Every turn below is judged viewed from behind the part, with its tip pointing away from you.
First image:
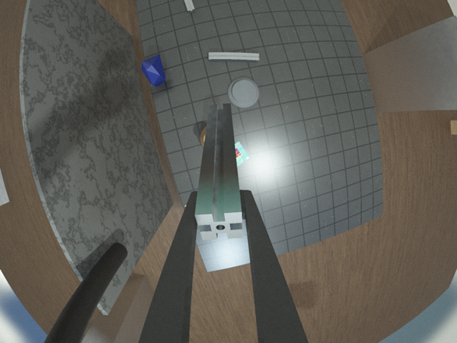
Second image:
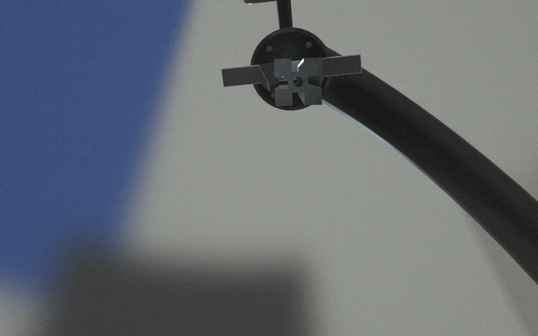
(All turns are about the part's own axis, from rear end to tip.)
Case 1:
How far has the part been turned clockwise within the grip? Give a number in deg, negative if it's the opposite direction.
-4

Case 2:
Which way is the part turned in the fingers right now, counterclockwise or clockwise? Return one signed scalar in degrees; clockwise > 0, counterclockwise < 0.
-4

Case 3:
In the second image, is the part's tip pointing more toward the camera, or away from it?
Toward
